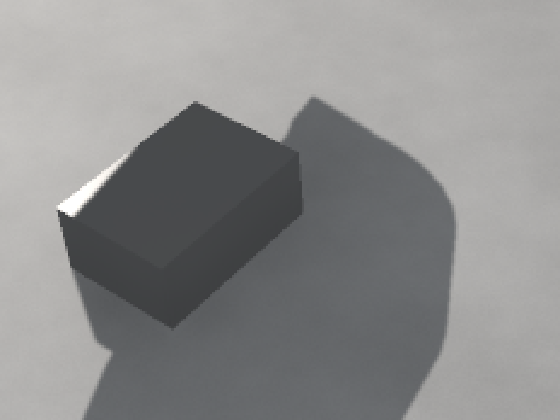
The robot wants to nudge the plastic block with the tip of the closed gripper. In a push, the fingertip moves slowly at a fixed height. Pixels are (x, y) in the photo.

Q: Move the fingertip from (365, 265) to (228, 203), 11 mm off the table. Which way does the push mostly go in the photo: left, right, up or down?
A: left

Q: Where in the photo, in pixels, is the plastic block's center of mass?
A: (184, 210)

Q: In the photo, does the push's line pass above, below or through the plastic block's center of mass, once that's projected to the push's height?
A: Above it

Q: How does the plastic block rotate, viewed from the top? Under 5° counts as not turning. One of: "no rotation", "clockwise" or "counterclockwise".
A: counterclockwise
